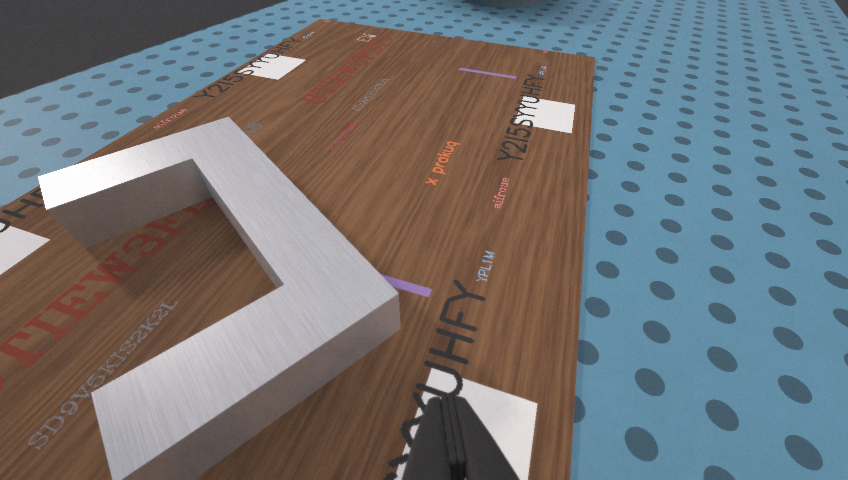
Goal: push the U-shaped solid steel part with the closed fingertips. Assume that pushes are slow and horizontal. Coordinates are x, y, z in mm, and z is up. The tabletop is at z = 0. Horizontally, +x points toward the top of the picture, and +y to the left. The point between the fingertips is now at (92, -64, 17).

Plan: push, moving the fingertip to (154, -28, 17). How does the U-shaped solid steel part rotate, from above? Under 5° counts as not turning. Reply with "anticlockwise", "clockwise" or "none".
anticlockwise

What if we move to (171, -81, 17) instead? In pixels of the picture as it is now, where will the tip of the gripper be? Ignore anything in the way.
(477, 224)

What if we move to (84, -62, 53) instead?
(448, 381)

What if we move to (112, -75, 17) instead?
(476, 342)

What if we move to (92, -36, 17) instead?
(354, 403)

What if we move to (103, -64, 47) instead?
(452, 322)

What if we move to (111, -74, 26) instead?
(477, 333)

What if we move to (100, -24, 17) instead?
(320, 375)
